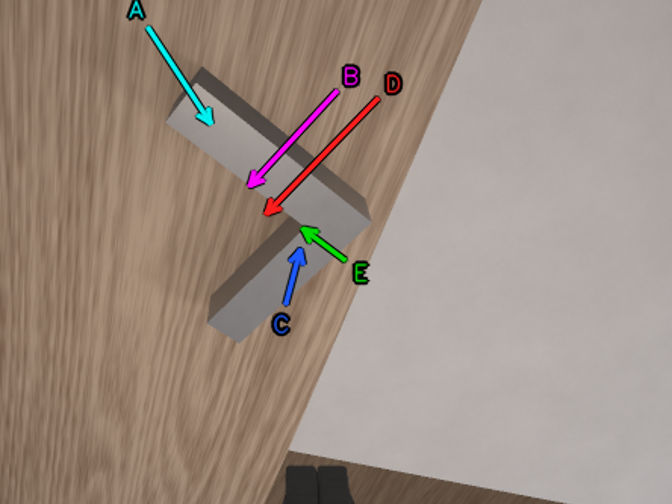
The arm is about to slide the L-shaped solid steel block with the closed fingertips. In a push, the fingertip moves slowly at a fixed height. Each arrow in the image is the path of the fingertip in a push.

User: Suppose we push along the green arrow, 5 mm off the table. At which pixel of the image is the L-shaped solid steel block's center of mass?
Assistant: (272, 215)

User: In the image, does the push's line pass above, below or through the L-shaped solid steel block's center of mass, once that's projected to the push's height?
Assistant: Through it

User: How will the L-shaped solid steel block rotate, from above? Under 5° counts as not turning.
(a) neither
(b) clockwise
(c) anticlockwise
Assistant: a
